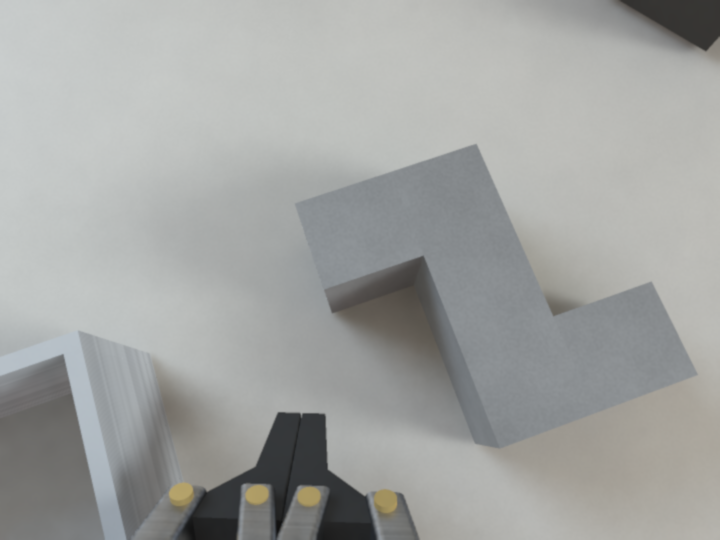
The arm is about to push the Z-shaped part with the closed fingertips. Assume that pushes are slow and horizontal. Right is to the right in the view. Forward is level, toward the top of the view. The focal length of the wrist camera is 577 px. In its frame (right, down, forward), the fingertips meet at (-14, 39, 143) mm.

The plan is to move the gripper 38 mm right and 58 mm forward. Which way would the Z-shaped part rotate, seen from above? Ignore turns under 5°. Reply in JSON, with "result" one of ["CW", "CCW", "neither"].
{"result": "CW"}
